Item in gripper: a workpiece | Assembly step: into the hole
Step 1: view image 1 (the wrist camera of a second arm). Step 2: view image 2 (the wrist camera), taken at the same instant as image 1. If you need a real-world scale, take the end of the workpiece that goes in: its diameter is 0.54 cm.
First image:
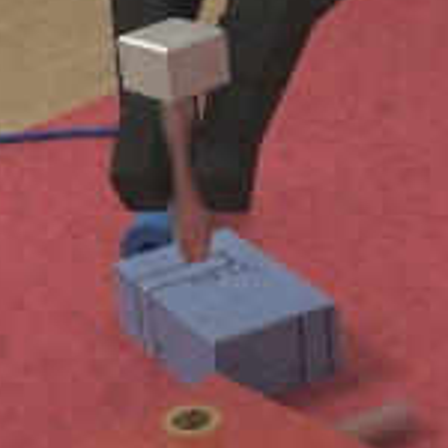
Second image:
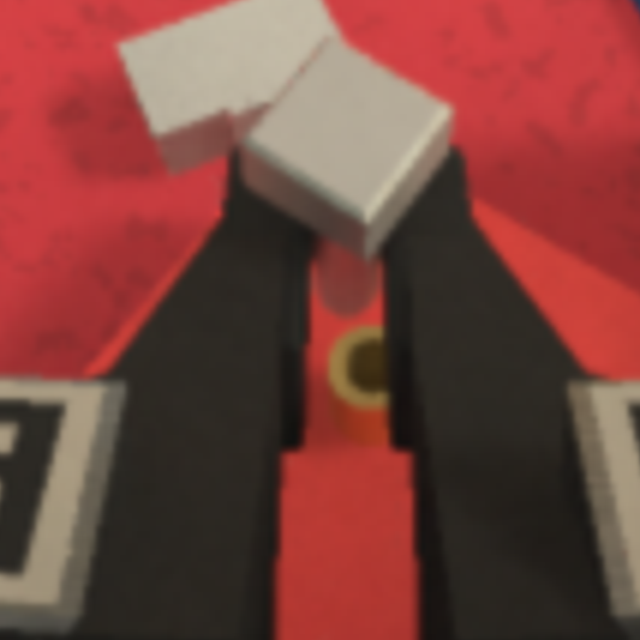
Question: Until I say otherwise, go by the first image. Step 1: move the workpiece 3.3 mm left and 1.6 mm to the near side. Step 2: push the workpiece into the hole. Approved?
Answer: Yes. It's already straight, so go ahead.
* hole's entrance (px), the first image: (192,419)
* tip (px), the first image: (195,257)
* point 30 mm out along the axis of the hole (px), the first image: (170,240)
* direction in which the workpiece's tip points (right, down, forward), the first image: [0.08, 0.85, 0.52]
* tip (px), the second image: (346,298)
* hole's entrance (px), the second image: (373,366)
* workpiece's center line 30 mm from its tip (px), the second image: (346,143)
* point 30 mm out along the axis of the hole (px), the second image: (378,253)
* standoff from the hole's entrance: 26.1 mm
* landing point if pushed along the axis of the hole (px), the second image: (346,390)
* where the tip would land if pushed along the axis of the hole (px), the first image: (212,411)
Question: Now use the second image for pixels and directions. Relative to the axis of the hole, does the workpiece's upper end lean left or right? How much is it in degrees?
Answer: 0.0°
